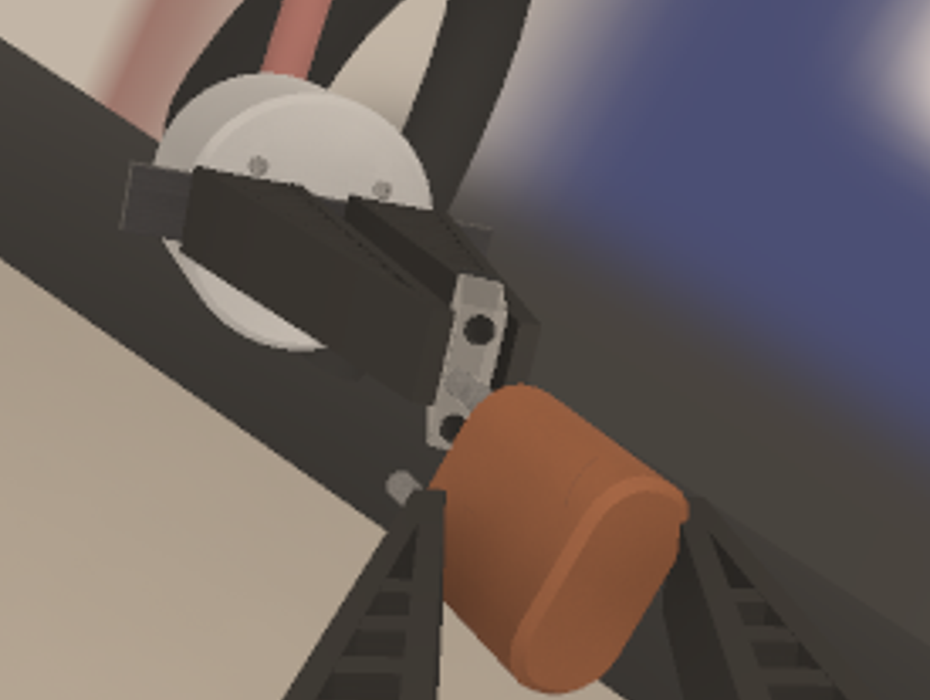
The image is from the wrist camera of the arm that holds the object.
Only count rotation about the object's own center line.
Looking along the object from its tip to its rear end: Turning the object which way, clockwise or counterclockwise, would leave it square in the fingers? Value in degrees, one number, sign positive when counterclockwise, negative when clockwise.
-32
